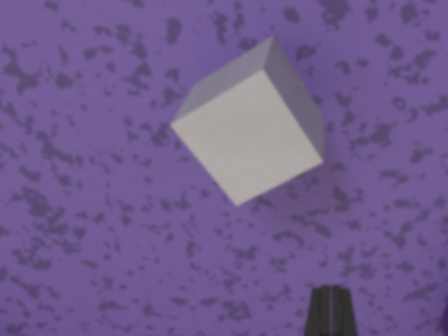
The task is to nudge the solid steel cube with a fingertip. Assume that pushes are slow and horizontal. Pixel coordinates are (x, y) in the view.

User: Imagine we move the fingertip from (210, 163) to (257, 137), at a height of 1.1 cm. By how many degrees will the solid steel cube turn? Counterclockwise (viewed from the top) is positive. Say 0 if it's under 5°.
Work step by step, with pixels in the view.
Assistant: In the view, it goes mostly right.
The center of mass is at (255, 121). Projected to the push's height, it's at (258, 109).
The push's line passes below the center of mass.
Pushing right, below the center of mass, turns it counterclockwise.
Answer: 26
